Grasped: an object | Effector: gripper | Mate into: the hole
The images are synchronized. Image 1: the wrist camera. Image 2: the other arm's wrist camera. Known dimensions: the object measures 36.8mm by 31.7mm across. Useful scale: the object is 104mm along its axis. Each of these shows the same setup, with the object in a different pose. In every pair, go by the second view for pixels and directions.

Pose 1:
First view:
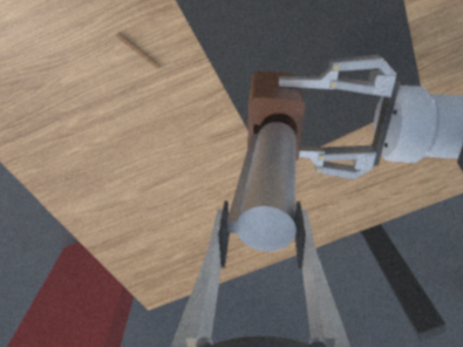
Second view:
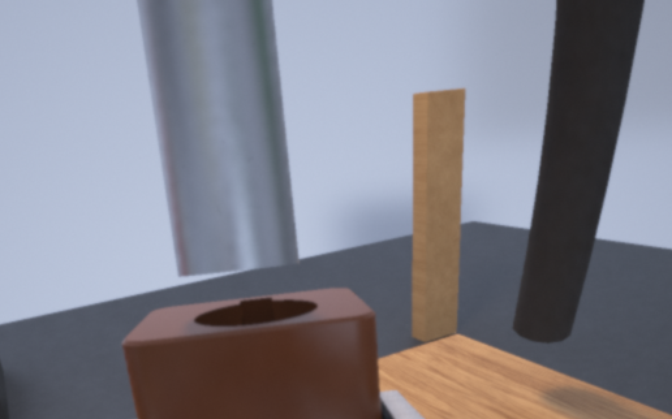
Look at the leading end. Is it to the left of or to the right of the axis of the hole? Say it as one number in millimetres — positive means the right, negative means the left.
-3

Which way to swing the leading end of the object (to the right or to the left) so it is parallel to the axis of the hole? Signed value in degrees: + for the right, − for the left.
0

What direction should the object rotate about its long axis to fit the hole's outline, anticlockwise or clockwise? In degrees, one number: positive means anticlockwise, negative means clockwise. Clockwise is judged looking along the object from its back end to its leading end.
-2

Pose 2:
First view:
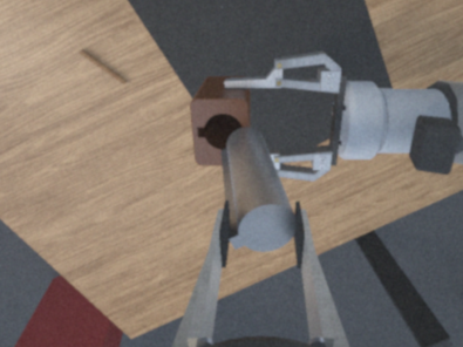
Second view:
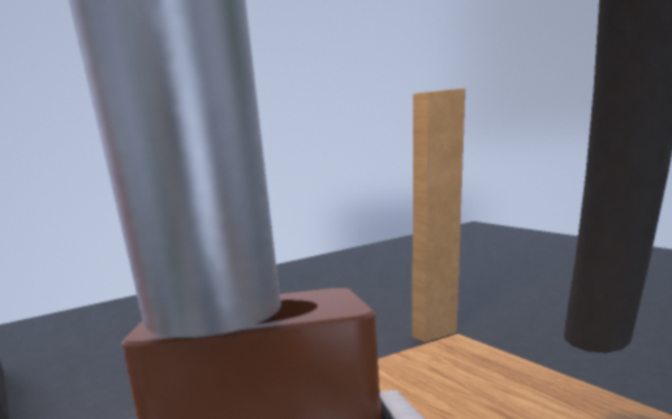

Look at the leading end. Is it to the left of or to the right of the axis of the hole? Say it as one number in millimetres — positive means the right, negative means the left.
-11

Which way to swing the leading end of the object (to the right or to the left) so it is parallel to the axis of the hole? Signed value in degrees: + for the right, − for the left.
-1

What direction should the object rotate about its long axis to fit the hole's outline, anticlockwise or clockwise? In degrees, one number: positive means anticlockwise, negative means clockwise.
-22
